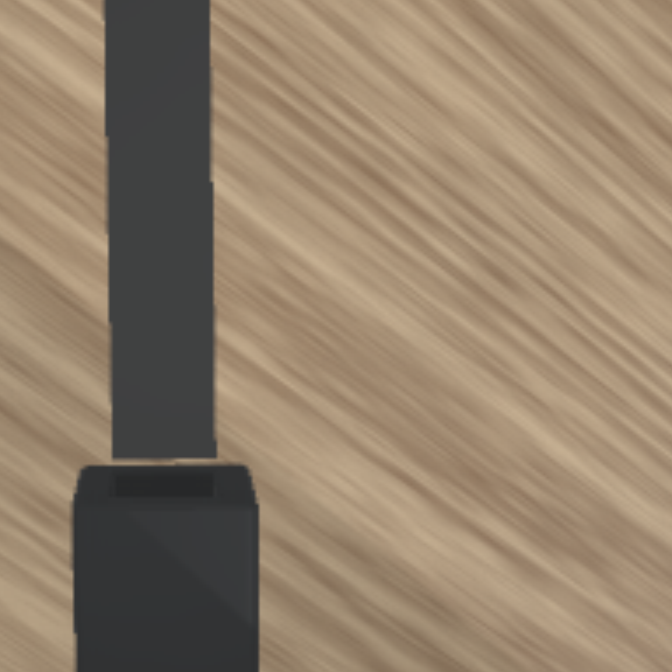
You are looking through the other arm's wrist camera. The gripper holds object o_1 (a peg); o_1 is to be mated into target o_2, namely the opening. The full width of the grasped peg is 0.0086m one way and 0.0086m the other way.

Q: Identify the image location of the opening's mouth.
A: (164, 483)

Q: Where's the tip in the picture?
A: (164, 448)

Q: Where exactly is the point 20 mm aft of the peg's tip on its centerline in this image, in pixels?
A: (160, 215)

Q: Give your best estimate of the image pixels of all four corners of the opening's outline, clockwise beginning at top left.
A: (114, 472), (214, 471), (217, 495), (111, 496)

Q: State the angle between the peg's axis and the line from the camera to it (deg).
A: 77.9

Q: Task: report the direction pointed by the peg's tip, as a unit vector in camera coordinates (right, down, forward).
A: [0.02, 1.00, 0.06]

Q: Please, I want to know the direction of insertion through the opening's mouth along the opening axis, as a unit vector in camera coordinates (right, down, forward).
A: [0.01, 1.00, 0.06]

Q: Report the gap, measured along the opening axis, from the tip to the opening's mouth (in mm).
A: 3.1

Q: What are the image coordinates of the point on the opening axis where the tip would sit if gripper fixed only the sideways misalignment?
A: (164, 448)

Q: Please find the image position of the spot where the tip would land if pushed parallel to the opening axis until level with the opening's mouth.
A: (164, 483)
